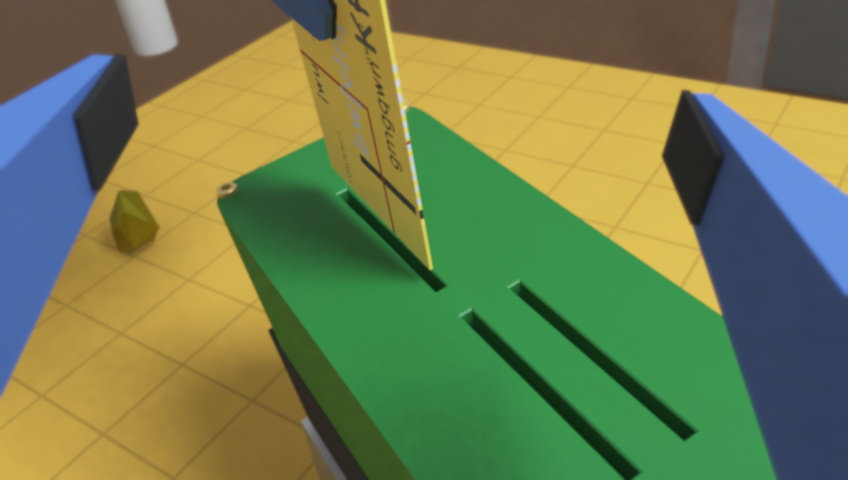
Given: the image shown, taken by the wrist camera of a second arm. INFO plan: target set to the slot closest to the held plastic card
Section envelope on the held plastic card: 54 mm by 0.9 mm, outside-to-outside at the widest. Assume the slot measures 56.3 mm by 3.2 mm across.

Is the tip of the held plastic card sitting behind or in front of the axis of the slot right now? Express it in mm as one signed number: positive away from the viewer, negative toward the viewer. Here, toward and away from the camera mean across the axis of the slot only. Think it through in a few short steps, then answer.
Leading end at x=378, y=213, slot at x=386, y=235
Gap along the axis ≈ 7.0 mm
Pushed straight in, it lands at x=383, y=233
Its miss has a component of 2.3 px away from the viewer
Scale that way ≈ 2.23 px/mm
Offset = 2.3 / 2.23 = 1.0 mm
Final answer: 1.0

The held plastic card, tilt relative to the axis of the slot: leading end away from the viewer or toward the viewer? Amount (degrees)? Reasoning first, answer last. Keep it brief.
Leading end at x=378, y=213
50 mm back along its center line: x=339, y=49
If it were straight, that would be at x=329, y=44
The difference has a component of 6.8 px toward the viewer
At about 1.85 px/mm, that's 6.8 / 1.85 = 3.7 mm
Its tail end leans asin(3.7 / 50) = 4° that way, so its leading end points away from the viewer
Final answer: 4° away

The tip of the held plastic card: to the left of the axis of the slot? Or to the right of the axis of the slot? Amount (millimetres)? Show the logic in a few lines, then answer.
Leading end at x=378, y=213, slot at x=386, y=235
Gap along the axis ≈ 7.0 mm
Pushed straight in, it lands at x=383, y=233
Its miss has a component of 2.4 px to the left
Scale that way ≈ 3.64 px/mm
Offset = 2.4 / 3.64 = 0.7 mm
Final answer: 0.7 mm left

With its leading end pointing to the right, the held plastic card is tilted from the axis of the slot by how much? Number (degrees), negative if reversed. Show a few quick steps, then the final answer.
Leading end at x=378, y=213
50 mm back along its center line: x=339, y=49
If it were straight, that would be at x=329, y=44
The difference has a component of 8.4 px to the right
At about 4.41 px/mm, that's 8.4 / 4.41 = 1.9 mm
Its tail end leans asin(1.9 / 50) = 2° that way, so its leading end points to the left
Final answer: -2
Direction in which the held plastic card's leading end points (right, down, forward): [0.13, 0.72, 0.68]
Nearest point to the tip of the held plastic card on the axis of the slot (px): x=381, y=215
